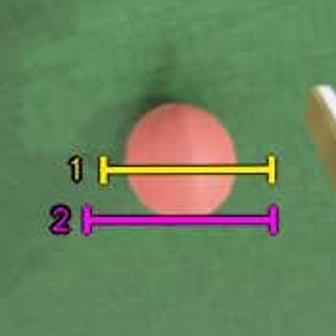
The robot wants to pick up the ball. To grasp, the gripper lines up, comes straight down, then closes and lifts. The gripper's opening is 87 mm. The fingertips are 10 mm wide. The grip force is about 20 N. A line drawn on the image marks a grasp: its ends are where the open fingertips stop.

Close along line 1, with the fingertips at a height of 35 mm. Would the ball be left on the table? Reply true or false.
false
